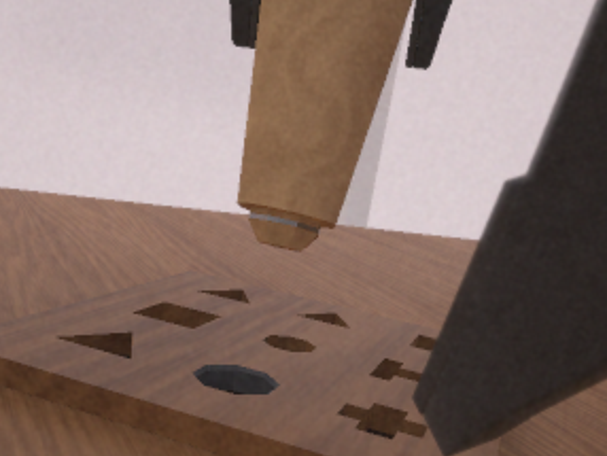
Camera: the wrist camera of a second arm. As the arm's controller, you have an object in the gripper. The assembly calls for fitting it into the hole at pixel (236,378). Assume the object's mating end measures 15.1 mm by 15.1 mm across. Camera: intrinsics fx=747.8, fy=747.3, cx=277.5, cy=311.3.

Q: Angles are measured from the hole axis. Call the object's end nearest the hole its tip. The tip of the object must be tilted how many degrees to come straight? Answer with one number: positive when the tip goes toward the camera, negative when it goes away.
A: -11°

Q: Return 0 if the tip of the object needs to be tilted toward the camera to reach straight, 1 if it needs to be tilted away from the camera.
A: 1

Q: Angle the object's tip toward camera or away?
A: away

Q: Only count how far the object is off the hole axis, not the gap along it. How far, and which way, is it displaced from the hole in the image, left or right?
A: 4.6 mm right

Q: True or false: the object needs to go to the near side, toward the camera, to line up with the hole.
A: True

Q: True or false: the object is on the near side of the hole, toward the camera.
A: False

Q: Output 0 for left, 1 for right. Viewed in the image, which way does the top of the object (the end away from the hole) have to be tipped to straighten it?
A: 0

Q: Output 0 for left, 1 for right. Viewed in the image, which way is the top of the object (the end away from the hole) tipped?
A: 1

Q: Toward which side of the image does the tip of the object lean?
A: Left
